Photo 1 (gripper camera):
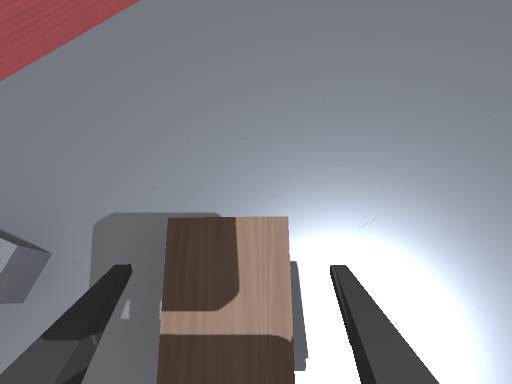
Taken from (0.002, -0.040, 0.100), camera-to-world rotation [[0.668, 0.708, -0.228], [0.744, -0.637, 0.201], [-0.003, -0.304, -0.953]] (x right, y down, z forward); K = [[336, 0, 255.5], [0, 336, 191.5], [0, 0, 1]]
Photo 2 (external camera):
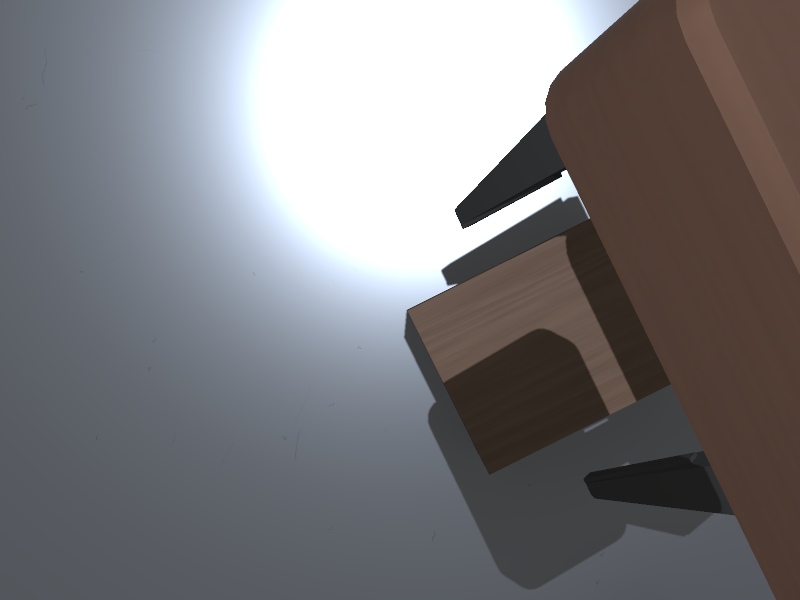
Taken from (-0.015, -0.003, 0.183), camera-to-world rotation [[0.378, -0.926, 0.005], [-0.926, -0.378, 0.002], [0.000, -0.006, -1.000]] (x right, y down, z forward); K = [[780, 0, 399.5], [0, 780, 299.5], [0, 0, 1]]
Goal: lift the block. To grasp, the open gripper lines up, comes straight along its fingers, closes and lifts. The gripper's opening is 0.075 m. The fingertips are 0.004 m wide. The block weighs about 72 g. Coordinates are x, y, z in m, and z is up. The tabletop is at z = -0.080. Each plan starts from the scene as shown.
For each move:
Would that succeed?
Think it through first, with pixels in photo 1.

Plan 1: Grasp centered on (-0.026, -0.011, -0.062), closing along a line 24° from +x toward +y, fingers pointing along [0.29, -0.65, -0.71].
Open fingertips: (196, 184) and (336, 244)
Their height above the table: 0.018 m
Way in: clear.
The fingers overlap it by 0.002 m from their tips.
They only catch its edge, so the first finger pushes it aside.
Answer: No.

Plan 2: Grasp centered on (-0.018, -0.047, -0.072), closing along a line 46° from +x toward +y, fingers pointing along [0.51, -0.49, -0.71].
Open fingertips: (146, 276) and (296, 281)
Their height above the table: 0.008 m
Way in: clear.
The fingers overlap it by 0.037 m from their tips.
Width at the pads: 0.055 m
Once gripped, the pads press on it head-on.
Weight: about 72 g
Center of mass: (229, 296)
The pads can hold that.
Answer: Yes.

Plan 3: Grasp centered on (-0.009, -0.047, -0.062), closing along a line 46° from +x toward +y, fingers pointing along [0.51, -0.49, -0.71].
Open fingertips: (150, 287) and (312, 292)
Their height above the table: 0.018 m
Way in: clear.
The fingers overlap it by 0.023 m from their tips.
Width at the pads: 0.053 m
Once gripped, the pads press on it head-on.
Weight: about 72 g
Center of mass: (229, 296)
The pads can hold that.
Answer: Yes.
